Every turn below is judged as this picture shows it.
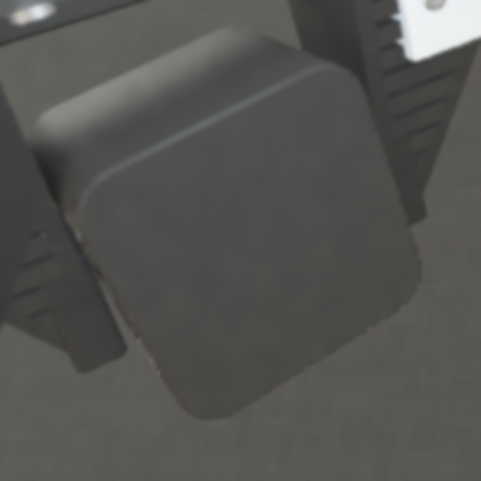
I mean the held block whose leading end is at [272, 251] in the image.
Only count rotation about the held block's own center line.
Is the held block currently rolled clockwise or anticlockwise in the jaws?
anticlockwise
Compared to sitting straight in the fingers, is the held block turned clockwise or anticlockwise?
anticlockwise
